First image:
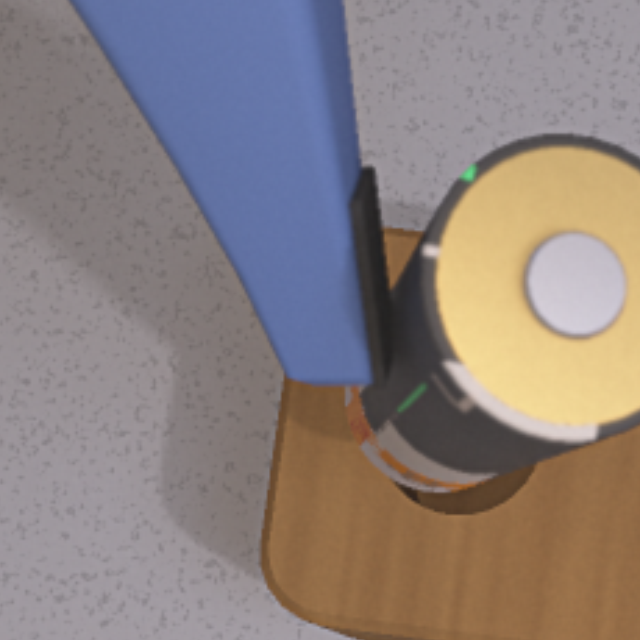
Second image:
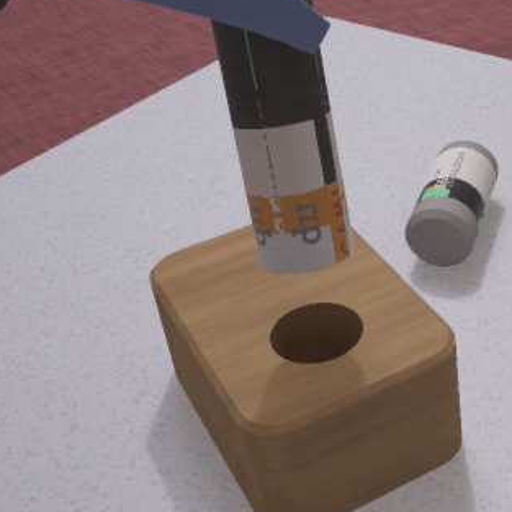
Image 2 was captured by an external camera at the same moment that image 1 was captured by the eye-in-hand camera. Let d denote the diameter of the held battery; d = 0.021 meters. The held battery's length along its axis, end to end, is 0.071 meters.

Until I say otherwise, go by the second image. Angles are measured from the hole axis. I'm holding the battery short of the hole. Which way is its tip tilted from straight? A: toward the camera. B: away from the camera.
A
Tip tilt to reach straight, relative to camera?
17° away from the camera.
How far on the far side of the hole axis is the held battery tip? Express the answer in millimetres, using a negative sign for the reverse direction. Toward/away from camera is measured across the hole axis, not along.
0
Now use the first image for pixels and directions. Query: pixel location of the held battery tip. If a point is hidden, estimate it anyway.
(436, 401)
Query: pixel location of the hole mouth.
(460, 432)
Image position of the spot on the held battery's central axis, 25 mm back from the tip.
(470, 372)
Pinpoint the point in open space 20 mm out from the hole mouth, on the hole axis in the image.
(438, 395)
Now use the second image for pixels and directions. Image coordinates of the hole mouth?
(316, 332)
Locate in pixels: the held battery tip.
(308, 257)
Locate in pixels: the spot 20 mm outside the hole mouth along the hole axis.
(305, 263)
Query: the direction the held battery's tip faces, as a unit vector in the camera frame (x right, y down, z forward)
[0.13, 0.95, 0.29]
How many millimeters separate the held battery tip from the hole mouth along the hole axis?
21 mm
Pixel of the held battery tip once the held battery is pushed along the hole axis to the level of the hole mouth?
(320, 330)
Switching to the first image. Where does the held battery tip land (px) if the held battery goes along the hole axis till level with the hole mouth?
(459, 439)
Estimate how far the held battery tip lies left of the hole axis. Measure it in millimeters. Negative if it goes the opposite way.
0
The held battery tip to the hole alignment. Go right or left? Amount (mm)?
0 mm
